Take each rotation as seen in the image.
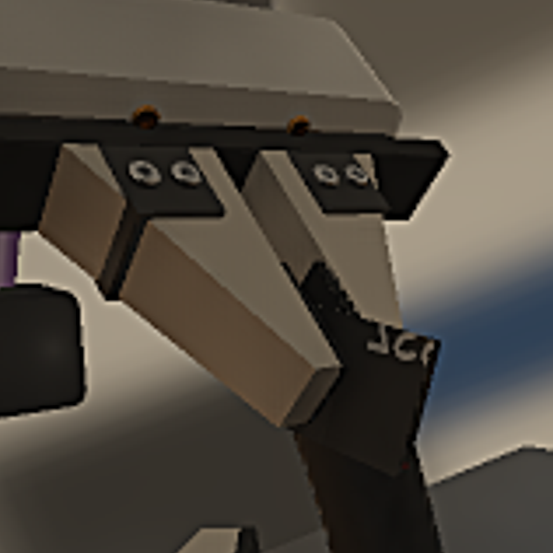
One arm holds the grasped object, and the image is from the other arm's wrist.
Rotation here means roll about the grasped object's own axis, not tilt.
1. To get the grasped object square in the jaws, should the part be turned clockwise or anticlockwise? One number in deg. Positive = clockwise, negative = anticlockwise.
-16

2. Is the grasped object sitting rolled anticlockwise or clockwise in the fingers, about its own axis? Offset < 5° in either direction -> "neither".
Clockwise

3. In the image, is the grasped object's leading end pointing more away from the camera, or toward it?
Toward
